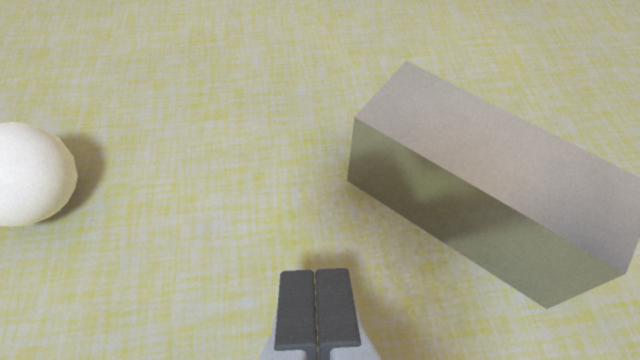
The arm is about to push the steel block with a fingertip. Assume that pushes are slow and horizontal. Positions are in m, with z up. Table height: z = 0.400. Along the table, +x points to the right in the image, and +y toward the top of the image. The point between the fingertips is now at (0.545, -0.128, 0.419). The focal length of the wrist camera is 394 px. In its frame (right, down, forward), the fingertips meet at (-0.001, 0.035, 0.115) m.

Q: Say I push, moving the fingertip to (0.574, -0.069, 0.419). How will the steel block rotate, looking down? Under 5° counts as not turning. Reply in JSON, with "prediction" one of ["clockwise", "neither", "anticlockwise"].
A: {"prediction": "clockwise"}

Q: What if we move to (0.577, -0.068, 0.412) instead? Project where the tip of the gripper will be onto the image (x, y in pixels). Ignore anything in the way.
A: (400, 143)

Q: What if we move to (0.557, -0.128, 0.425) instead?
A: (358, 293)

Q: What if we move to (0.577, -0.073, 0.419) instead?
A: (404, 143)

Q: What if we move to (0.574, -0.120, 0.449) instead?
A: (435, 230)

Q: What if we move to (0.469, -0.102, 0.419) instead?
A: (80, 217)
